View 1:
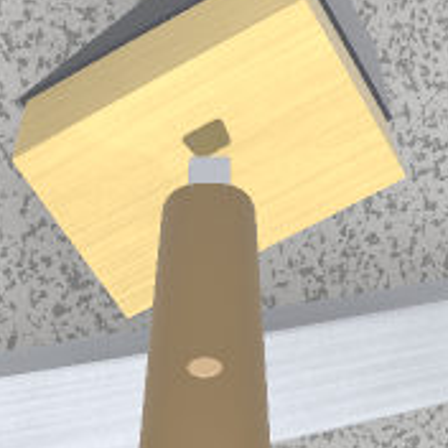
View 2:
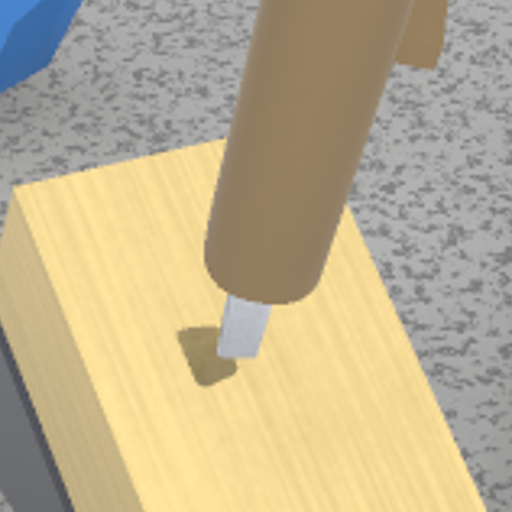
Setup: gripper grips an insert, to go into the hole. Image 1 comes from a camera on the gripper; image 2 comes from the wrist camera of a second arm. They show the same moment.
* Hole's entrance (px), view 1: [207, 140]
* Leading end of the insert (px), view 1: [209, 167]
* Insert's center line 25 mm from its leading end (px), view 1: [208, 262]
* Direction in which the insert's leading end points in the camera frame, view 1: [0.02, -0.43, 0.90]
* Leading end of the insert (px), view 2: [239, 334]
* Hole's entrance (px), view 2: [208, 353]
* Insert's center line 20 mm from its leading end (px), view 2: [274, 211]
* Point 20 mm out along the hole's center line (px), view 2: [261, 231]
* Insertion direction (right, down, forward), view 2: [-0.26, 0.43, 0.86]
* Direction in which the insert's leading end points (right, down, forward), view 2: [-0.19, 0.42, 0.89]
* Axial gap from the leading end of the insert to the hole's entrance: 3.9 mm
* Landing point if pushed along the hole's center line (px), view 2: [230, 356]
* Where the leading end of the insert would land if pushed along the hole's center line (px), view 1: [208, 153]

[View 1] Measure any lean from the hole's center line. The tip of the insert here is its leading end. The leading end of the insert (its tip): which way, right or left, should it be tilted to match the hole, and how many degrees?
Left, 2°

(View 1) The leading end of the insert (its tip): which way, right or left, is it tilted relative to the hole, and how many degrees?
Right, 2°

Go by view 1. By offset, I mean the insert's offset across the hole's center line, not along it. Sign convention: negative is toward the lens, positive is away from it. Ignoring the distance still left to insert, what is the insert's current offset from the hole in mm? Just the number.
1.7

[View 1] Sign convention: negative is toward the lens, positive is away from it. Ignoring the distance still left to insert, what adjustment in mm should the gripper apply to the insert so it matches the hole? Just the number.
-1.7

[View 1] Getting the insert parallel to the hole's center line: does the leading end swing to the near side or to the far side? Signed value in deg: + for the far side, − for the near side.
-4

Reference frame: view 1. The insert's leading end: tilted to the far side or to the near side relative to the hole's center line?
Far side

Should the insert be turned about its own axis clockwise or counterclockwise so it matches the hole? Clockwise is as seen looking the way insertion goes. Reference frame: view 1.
Counterclockwise

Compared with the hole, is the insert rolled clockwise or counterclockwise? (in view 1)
Clockwise

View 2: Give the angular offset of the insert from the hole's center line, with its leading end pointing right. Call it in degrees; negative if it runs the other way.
+4
